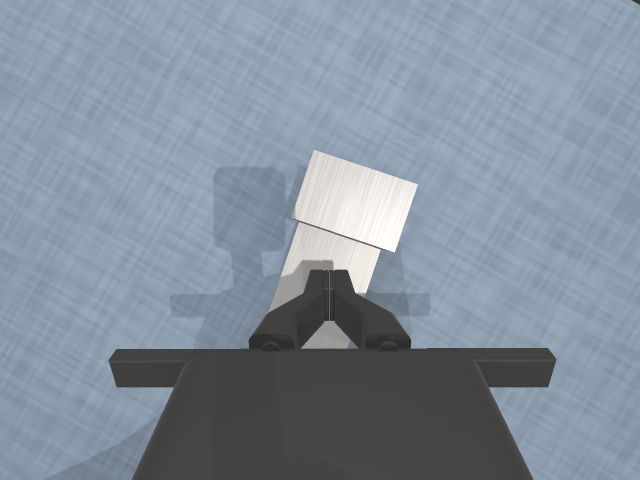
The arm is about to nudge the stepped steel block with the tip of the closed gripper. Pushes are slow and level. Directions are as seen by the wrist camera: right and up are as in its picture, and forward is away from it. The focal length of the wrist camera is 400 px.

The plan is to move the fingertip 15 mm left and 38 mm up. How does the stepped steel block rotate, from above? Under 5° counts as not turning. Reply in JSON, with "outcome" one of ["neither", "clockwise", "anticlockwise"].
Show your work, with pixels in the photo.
The push goes from (329, 285) to (293, 192).
In the photo, it goes mostly up.
The center of mass is at (338, 239).
The push's line passes left of the center of mass.
Pushing up, left of the center of mass, turns it clockwise.
Answer: {"outcome": "clockwise"}

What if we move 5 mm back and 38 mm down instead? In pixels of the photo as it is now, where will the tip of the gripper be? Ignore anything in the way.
(329, 382)

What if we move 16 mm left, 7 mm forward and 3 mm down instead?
(290, 289)
